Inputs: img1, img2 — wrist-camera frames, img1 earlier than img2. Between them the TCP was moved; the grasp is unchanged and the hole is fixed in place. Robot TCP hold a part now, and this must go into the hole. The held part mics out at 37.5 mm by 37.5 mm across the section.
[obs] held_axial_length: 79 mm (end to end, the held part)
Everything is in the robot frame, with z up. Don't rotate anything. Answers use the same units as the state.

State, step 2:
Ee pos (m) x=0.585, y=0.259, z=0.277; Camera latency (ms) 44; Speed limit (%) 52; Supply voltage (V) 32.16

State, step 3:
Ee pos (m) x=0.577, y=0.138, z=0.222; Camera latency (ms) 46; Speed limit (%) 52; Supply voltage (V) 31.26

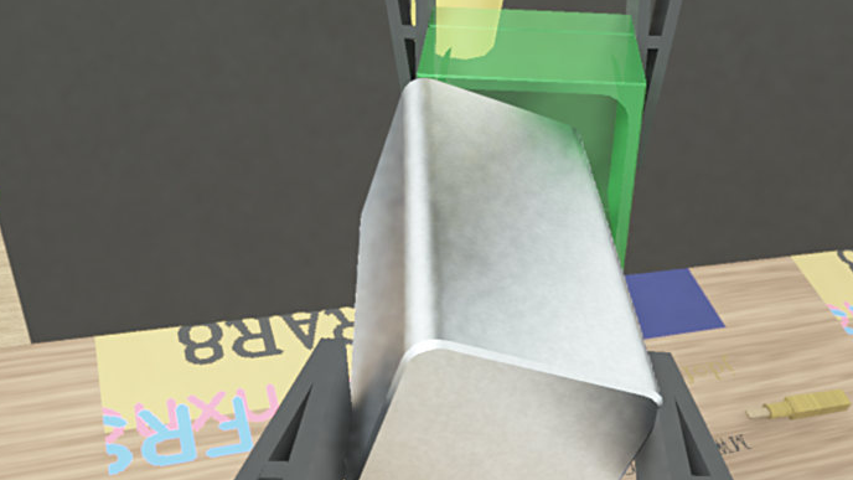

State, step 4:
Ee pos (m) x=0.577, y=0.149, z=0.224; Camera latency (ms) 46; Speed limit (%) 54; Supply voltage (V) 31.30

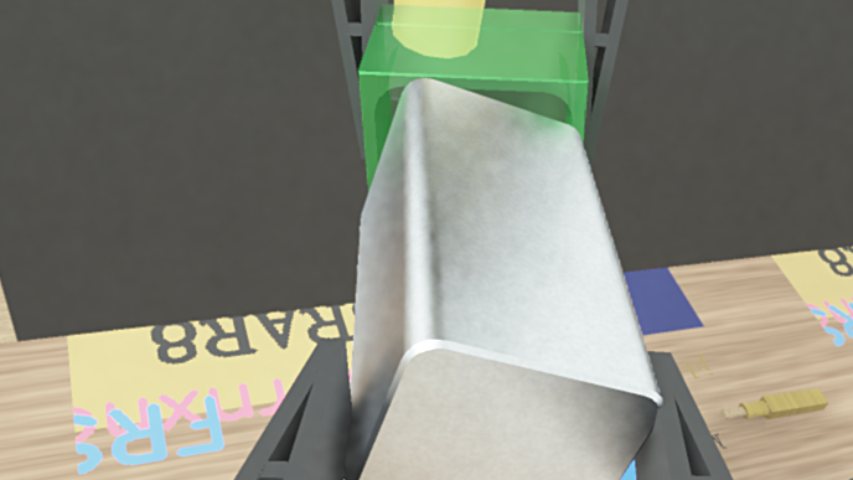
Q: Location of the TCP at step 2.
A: x=0.585, y=0.259, z=0.277
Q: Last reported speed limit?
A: 54%
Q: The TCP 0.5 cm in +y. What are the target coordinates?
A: x=0.577, y=0.154, z=0.224
